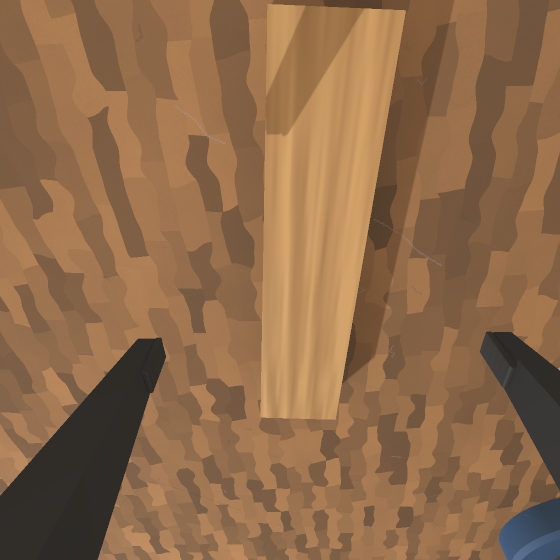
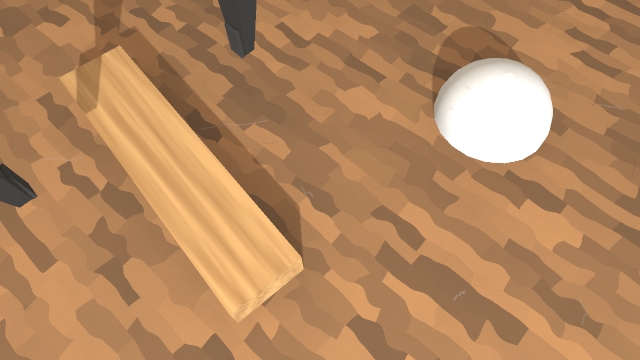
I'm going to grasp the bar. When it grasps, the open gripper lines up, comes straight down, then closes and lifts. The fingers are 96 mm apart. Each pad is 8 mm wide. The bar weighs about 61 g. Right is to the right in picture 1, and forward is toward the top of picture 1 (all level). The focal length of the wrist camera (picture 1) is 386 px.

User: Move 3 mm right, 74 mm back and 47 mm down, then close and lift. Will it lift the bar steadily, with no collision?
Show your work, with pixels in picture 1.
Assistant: Open fingertips: (216, 394) and (405, 392)
Their height above the table: 4 mm
Way in: clear.
The fingers overlap it by 13 mm from their tips.
Width at the pads: 36 mm
Once gripped, the pads press on it head-on.
Weight: about 61 g
Center of mass: (310, 262), 80 mm horizontally from the middle of where it's gripped
The pads can hold that.
Answer: Yes
